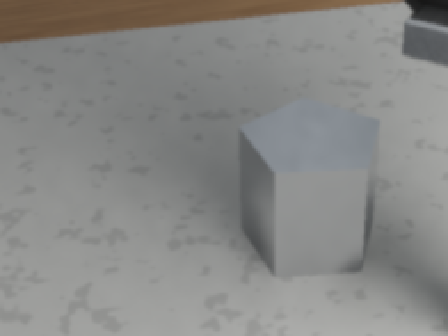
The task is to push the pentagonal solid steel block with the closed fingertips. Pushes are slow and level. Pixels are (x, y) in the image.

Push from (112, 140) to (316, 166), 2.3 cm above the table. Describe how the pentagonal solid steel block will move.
It slides along with almost no turn.

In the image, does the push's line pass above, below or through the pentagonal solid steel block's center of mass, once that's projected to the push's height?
Through it

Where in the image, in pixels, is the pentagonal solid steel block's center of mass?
(311, 188)

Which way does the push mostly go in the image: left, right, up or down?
right
